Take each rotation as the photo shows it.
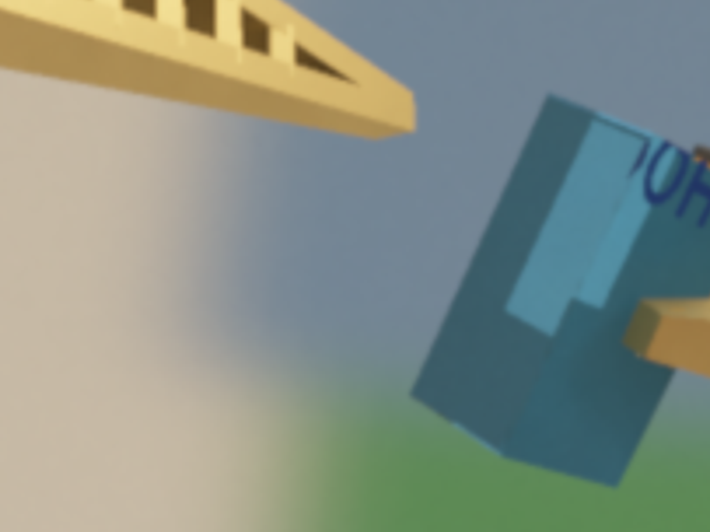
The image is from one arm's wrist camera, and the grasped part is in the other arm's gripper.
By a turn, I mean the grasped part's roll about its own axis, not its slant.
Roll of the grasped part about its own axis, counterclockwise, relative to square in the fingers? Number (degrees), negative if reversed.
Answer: 4.6
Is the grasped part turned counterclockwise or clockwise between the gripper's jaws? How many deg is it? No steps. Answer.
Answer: counterclockwise, 4.6 degrees
